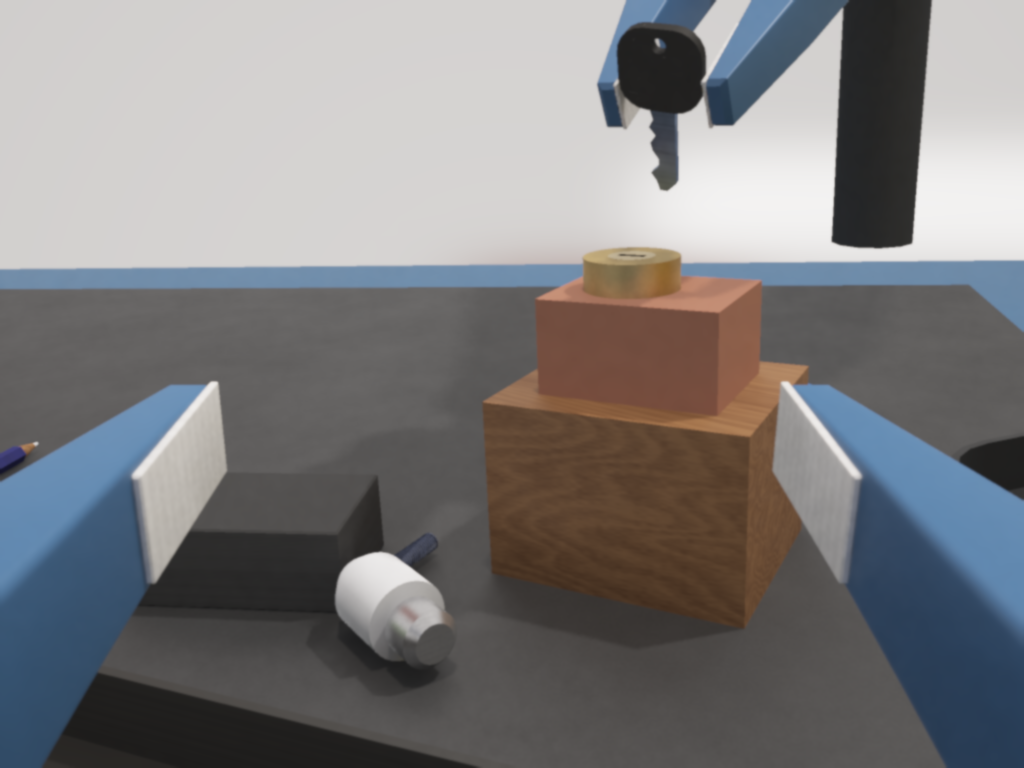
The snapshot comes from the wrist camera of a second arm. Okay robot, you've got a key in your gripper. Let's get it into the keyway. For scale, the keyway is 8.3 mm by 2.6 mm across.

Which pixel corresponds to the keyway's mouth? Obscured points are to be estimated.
(631, 255)
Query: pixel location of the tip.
(665, 188)
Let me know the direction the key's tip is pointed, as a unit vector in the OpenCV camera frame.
[0.13, 0.70, 0.70]
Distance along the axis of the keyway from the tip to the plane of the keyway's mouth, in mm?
19 mm
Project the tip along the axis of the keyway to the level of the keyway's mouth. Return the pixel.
(665, 253)
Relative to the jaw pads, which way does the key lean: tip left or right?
Left
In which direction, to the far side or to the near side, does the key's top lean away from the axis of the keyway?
Near side
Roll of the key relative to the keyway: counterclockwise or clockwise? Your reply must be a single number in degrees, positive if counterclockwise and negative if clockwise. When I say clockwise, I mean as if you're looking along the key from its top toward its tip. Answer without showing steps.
-1.8
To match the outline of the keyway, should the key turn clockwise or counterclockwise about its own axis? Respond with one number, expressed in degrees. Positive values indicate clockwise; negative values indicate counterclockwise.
-1.8
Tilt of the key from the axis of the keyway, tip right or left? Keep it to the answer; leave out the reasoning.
Right
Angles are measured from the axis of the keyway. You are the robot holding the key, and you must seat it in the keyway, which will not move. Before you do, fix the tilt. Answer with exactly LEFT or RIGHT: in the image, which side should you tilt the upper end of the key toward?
RIGHT
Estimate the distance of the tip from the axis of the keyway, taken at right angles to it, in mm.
10 mm
